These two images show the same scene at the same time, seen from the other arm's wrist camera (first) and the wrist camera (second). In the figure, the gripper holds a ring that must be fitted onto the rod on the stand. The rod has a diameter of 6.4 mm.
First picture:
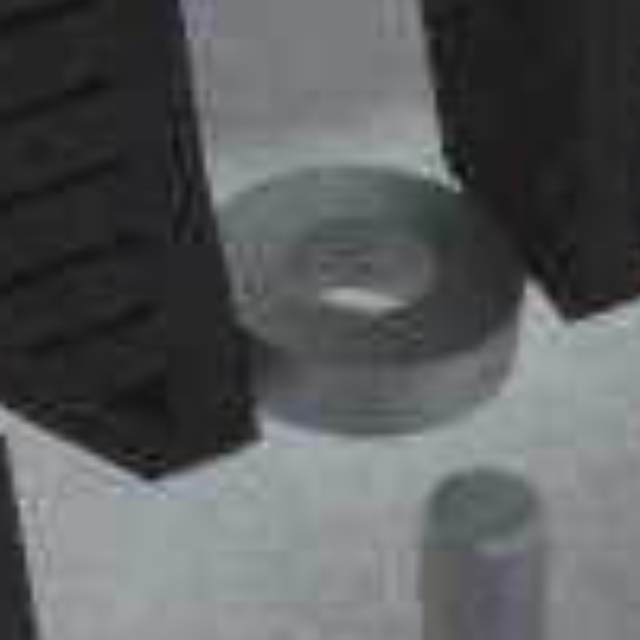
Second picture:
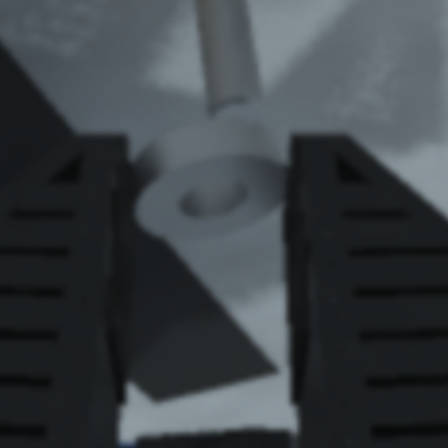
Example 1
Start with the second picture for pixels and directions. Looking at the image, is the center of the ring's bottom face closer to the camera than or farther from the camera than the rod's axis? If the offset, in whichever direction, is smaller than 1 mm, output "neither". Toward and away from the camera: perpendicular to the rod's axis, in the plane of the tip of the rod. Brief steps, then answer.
The second picture: leading end at (204, 162), rod at (237, 119)
The first picture: leading end at (355, 335), rod at (482, 504)
Let g be the gap along the axis, d the offset away from the second picture's camera, and s the offset to the right in the second picture
s ≈ -4.1 mm
In the second picture it looks 3.9 mm out along the axis: 0.79 g + 0.61 d + 0.01 s = 3.9
In the first picture it looks 8.2 mm out along the axis: 0.73 g - 0.6 d + 0.33 s = 8.2
Solving: g = 8.9 mm, d = -5.1 mm
Answer: Closer
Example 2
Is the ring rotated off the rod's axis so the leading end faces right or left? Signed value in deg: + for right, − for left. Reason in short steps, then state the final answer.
Leading end at (204, 162)
10 mm back along its center line: (225, 247)
If it were straight, that would be at (214, 246)
The difference has a component of 11.2 px right
At about 10.41 px/mm, that's 11.2 / 10.41 = 1.1 mm
Its tail end leans asin(1.1 / 10) = 6° that way, so its leading end points left
Answer: -6
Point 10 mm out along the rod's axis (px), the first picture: (480, 349)
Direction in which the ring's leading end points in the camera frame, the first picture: [-0.11, 0.80, 0.60]
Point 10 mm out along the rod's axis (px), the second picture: (248, 194)
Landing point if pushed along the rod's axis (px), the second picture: (196, 94)
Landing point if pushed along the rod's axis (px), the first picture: (361, 472)
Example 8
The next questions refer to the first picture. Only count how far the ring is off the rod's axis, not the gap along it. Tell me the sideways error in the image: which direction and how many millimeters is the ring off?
Left, 6.0 mm
